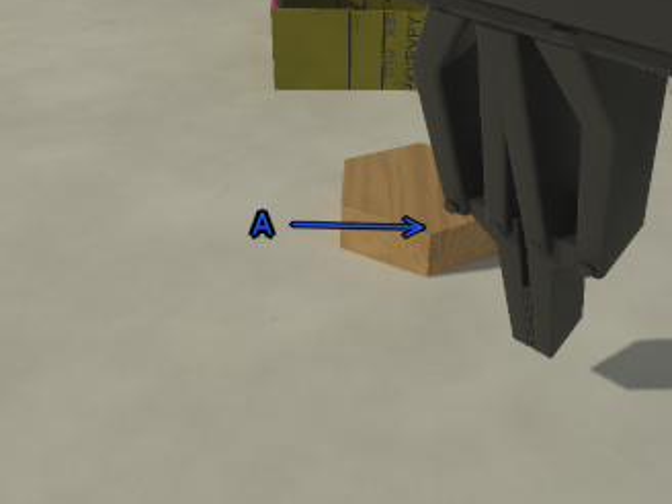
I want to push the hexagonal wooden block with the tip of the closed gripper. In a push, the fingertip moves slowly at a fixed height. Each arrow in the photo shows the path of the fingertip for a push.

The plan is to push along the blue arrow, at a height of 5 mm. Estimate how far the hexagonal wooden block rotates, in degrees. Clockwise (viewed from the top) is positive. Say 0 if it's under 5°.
-21
